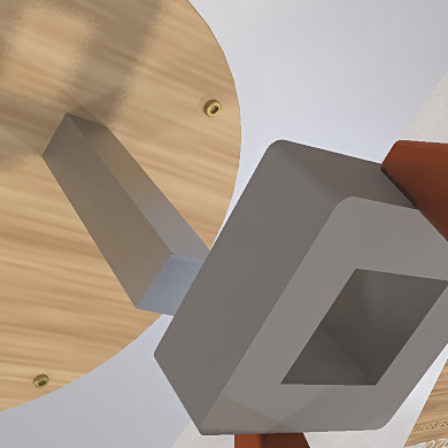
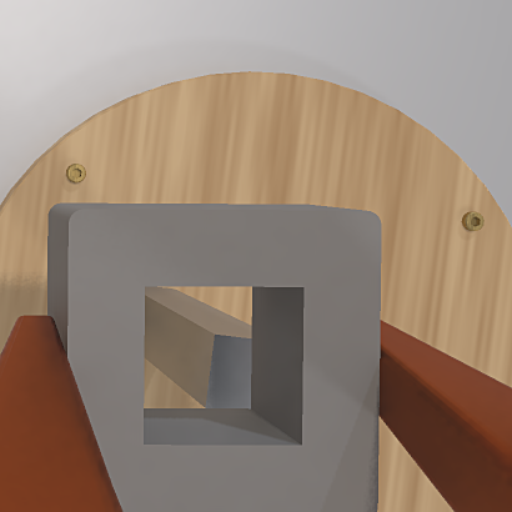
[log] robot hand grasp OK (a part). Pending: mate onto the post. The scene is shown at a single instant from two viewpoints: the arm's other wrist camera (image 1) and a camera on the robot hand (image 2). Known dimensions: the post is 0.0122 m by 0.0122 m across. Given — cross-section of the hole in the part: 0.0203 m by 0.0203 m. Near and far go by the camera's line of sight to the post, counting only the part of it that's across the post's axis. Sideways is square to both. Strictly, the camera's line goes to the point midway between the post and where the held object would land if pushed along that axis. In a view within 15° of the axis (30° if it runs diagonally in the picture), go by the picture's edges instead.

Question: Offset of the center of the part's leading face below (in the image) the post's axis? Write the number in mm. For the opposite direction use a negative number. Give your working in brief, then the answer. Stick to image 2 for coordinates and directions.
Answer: Leading end at [182, 339], post at [247, 375]
Gap along the axis ≈ 12.4 mm
Pushed straight on, it lands at [154, 321]
Its miss has a component of 54.4 px up in the image
Scale that way ≈ 6.11 px/mm
Offset = 54.4 / 6.11 = 8.9 mm
=> -8.9
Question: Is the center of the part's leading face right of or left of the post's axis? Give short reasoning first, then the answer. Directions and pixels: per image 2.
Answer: Leading end at [182, 339], post at [247, 375]
Gap along the axis ≈ 12.4 mm
Pushed straight on, it lands at [154, 321]
Its miss has a component of 92.8 px left
Scale that way ≈ 6.12 px/mm
Offset = 92.8 / 6.12 = 15.2 mm
=> left
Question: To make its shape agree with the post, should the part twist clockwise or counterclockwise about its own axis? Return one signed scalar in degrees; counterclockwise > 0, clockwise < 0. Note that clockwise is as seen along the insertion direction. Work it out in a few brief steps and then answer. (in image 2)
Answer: Across its leading end, its midline runs from [181, 474] to [183, 203]
Matched to the post, that would run from [165, 473] to [199, 204]
So it's rolled about 7° counterclockwise
=> -7
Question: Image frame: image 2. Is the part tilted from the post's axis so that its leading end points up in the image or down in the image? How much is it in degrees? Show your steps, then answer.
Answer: Leading end at [182, 339]
10 mm back along its center line: [210, 357]
If it were straight, that would be at [210, 357]
The difference has a component of 0.0 px up in the image
At about 7.49 px/mm, that's 0.0 / 7.49 = 0.0 mm
Its tail end leans asin(0.0 / 10) = 0° that way
=> 0 deg
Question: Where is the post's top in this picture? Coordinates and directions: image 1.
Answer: [180, 287]
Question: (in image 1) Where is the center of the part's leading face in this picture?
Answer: [303, 267]
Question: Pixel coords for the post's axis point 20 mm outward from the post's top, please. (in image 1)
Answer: [243, 374]
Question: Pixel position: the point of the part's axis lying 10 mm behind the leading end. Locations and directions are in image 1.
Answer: [346, 311]
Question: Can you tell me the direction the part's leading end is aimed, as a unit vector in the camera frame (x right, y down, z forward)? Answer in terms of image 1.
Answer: [-0.34, -0.48, 0.81]
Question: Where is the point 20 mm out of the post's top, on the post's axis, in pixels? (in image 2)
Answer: [313, 417]
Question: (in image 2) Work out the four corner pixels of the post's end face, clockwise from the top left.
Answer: [214, 334], [288, 343], [279, 417], [205, 408]
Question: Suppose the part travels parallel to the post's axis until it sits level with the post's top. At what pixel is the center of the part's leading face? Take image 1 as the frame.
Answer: [258, 221]
